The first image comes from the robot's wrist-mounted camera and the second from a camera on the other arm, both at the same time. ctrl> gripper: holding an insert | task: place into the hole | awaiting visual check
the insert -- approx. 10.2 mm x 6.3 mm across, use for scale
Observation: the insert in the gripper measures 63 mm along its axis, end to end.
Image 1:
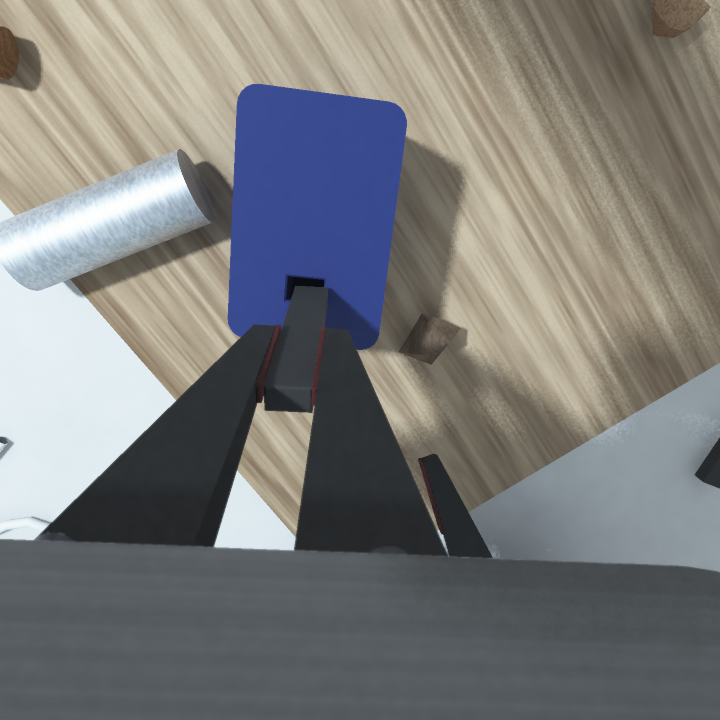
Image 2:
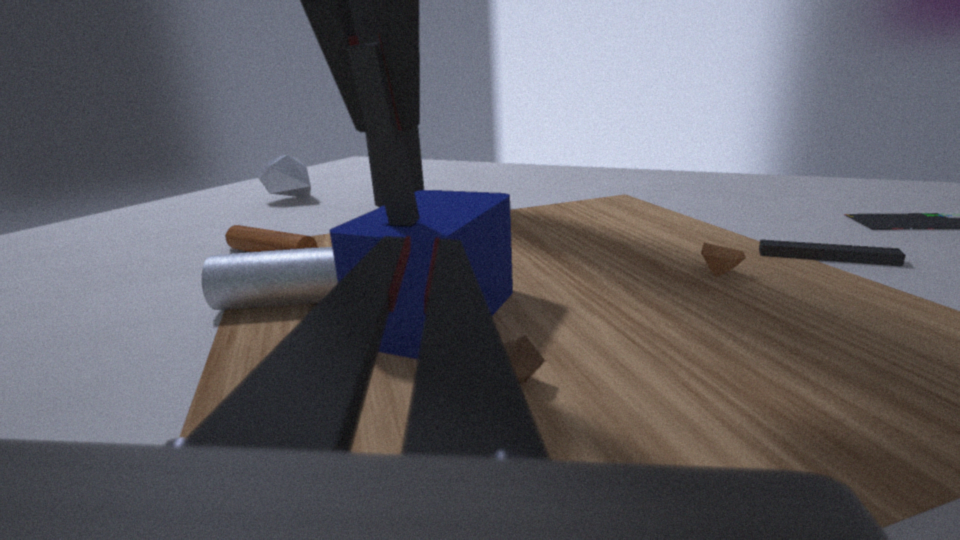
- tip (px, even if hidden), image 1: (311, 295)
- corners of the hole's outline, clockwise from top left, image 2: (383, 225), (394, 219), (419, 221), (409, 227)
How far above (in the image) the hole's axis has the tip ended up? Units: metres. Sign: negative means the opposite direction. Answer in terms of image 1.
-0.0015
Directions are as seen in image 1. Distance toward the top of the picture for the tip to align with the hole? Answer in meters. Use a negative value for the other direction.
0.0015
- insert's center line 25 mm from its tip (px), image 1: (304, 327)
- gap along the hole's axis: 0.0007 m
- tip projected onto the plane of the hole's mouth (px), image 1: (311, 295)
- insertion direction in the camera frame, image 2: [0.05, 0.93, 0.36]
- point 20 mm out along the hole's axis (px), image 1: (301, 303)
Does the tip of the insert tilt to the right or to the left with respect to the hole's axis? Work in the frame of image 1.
right
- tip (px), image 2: (404, 222)
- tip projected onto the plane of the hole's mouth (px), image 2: (405, 224)
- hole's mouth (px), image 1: (305, 290)
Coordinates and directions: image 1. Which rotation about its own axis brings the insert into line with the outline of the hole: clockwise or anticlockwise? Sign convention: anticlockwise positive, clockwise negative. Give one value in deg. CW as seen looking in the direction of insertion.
-4
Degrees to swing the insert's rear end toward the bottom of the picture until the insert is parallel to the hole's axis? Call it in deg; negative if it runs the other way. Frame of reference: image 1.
-9
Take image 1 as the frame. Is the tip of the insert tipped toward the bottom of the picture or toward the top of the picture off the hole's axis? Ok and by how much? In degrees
9° up
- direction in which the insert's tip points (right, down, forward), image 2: [0.13, 0.87, 0.48]
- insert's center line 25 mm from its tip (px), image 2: (390, 159)
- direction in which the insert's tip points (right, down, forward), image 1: [0.00, -0.46, 0.89]
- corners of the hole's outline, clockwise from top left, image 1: (287, 276), (324, 280), (322, 304), (285, 300)
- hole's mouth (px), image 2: (401, 223)
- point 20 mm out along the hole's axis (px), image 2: (396, 171)
